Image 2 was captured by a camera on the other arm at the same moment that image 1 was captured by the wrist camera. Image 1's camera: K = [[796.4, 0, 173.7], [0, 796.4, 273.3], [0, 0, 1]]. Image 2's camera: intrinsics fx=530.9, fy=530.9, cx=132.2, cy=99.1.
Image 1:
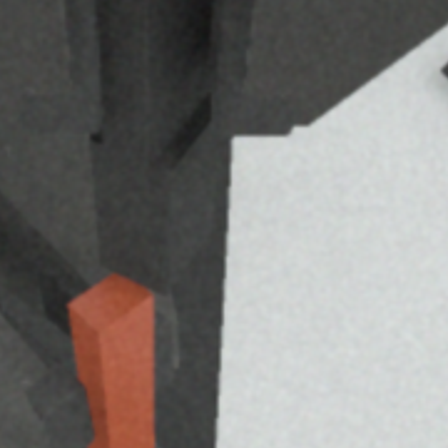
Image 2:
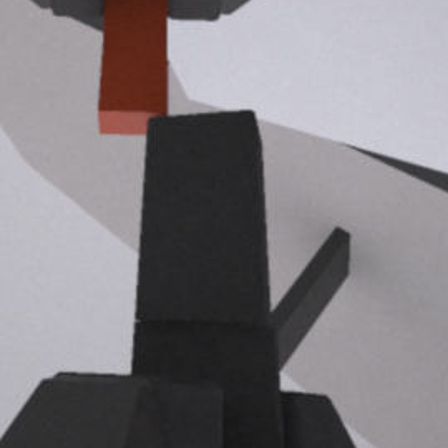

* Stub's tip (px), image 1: (111, 299)
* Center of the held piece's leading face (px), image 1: (156, 247)
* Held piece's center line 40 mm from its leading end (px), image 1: (160, 3)
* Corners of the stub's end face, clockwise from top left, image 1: (68, 304), (122, 267), (153, 294), (99, 333)
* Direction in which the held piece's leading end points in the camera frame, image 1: [-0.03, 0.58, 0.81]
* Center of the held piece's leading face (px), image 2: (206, 130)
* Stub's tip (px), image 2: (132, 124)
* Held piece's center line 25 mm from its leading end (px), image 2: (205, 332)
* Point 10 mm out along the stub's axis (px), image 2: (130, 191)
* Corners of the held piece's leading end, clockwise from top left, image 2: (145, 116), (254, 107), (262, 144), (166, 149)
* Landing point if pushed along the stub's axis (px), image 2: (205, 119)
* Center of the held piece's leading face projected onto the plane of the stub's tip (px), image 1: (156, 255)
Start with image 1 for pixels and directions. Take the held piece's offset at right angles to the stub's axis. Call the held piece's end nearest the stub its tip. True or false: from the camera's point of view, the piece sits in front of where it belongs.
False
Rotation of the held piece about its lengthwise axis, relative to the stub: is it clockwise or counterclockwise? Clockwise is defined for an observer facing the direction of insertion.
Counterclockwise
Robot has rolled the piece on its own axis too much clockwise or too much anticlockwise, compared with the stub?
anticlockwise
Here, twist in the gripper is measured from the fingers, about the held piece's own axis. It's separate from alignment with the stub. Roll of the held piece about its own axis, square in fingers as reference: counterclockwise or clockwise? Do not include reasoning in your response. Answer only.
Clockwise
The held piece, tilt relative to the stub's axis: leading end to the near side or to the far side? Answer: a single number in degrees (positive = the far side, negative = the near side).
4
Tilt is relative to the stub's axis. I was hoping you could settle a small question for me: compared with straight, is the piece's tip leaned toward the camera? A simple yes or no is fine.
No
